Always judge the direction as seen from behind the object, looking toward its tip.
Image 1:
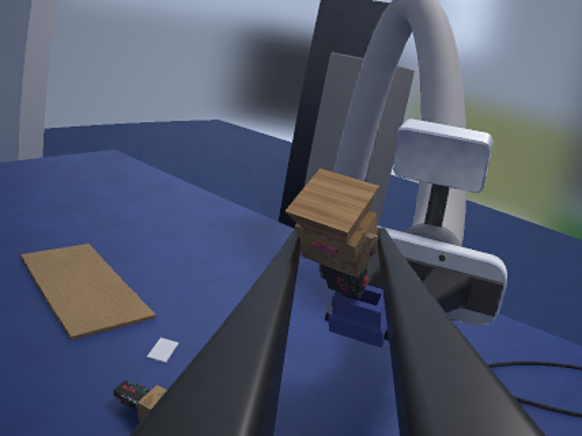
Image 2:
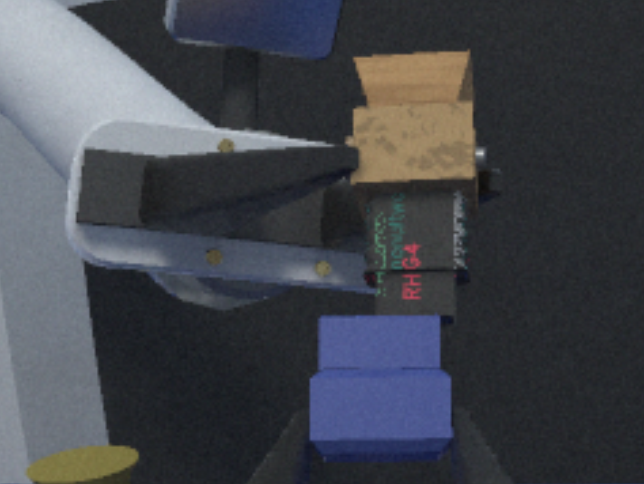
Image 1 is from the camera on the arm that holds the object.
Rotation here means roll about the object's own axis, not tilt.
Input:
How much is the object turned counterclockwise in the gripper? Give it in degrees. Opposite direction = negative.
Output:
-29

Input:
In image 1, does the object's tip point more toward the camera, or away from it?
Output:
Away

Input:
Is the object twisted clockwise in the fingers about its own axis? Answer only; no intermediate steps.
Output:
Yes
